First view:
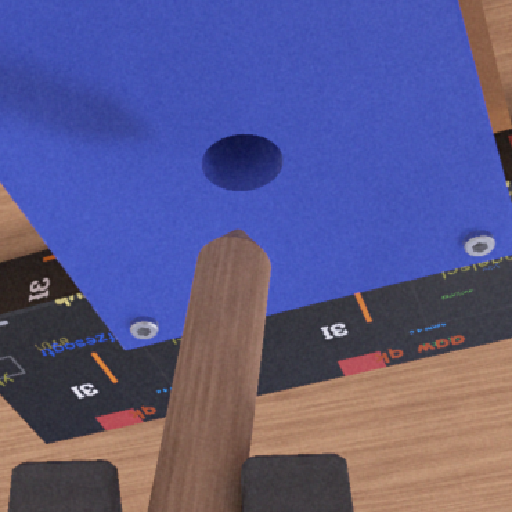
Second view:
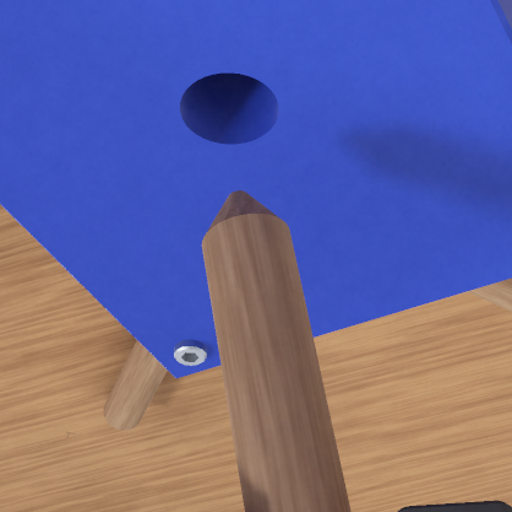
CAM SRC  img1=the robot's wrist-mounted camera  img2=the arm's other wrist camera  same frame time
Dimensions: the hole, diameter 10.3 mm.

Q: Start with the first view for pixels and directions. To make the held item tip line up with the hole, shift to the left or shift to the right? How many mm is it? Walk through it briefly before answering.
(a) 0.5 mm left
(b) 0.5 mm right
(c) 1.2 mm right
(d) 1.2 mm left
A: Leading end at (238, 235), hole at (242, 163)
Gap along the axis ≈ 12.0 mm
Pushed straight in, it lands at (232, 162)
Its miss has a component of 9.5 px to the left
Scale that way ≈ 8.0 px/mm
Offset = 9.5 / 8.0 = 1.2 mm
Final answer: c
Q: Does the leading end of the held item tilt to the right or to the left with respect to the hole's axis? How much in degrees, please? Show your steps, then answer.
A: Leading end at (238, 235)
30 mm back along its center line: (205, 446)
If it were straight, that would be at (257, 473)
The difference has a component of 48.6 px to the left
At about 10.49 px/mm, that's 48.6 / 10.49 = 4.6 mm
Its back end leans asin(4.6 / 30) = 9° that way, so its leading end points to the right
Final answer: right, 9°
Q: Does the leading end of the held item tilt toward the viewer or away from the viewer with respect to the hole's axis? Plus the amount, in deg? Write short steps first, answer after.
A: If it were straight, the held item would be seen about 50° from end-on
It's seen about 42° from end-on
Its back end leans 50 - 42 = 8° toward the viewer, so its leading end points away from the viewer
Final answer: away, 8°
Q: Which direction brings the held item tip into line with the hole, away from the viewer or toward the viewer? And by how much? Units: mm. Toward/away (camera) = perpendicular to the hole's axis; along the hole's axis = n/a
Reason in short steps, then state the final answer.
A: The first view: leading end at (238, 235), hole at (242, 163)
The second view: leading end at (237, 196), hole at (229, 109)
Let g be the gap along the axis, d the offset away from the first view's camera, and s the offset to the right in the first view
s ≈ -1.2 mm
In the first view it looks 8.3 mm out along the axis: 0.72 g + 0.7 d = 8.3
In the second view it looks 8.3 mm out along the axis: 0.7 g - 0.69 d + 0.18 s = 8.3
Solving: g = 11.8 mm, d = -0.3 mm
Final answer: away, 0.3 mm
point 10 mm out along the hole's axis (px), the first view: (247, 223)
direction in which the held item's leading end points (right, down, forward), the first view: [0.15, -0.57, 0.81]
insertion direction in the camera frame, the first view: [-0.02, -0.68, 0.73]
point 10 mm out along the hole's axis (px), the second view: (225, 180)
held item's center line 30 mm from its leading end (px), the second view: (294, 492)
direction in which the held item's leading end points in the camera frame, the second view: [-0.20, -0.77, 0.61]
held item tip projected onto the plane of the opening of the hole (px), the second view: (241, 110)
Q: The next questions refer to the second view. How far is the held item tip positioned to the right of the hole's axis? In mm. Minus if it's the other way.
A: 1.2
